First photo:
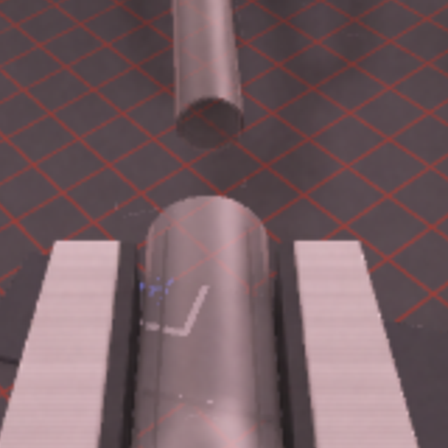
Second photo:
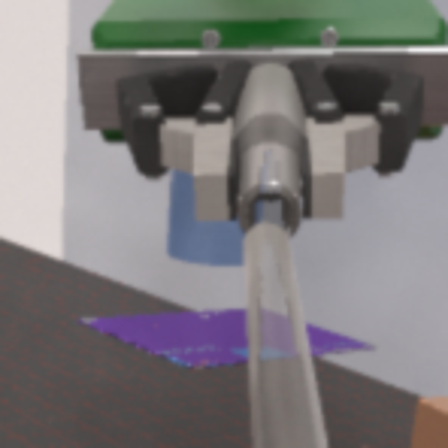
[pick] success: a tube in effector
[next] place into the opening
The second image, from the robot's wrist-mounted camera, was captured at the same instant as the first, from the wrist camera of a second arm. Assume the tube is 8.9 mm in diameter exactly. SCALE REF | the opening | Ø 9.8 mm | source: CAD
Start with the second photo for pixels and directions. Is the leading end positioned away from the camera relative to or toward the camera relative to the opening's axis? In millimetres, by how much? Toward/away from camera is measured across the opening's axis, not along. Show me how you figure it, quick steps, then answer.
The second photo: leading end at [266, 246], opening at [269, 214]
The first photo: leading end at [210, 125], opening at [207, 243]
Let g be the gap along the axis, d the offset away from the second photo's camera, and s the offset to the right in the second photo
s ≈ -0.4 mm
In the second photo it looks 5.8 mm out along the axis: 0.3 g + 0.95 d = 5.8
In the first photo it looks 15.3 mm out along the axis: 0.59 g - 0.8 d - 0.03 s = 15.3
Solving: g = 23.9 mm, d = -1.5 mm
So: Toward, 1.5 mm
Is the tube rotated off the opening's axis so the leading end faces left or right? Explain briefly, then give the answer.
Leading end at [266, 246]
50 mm back along its center line: [276, 332]
If it were straight, that would be at [264, 354]
The difference has a component of 11.4 px right
At about 6.57 px/mm, that's 11.4 / 6.57 = 1.7 mm
Its back end leans asin(1.7 / 50) = 2° that way, so its leading end points left
So: Left
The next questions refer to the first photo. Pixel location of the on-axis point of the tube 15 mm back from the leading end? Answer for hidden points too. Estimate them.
[205, 64]
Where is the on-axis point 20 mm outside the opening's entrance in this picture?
[207, 150]
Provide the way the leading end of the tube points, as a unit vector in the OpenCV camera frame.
[0.04, 0.64, -0.77]
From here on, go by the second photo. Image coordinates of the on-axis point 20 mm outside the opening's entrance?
[269, 246]
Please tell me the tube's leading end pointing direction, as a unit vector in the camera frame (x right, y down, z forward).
[-0.05, -0.45, 0.89]
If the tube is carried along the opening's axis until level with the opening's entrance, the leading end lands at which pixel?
[267, 208]
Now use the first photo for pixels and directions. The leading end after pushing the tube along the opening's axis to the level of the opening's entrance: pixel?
[210, 233]
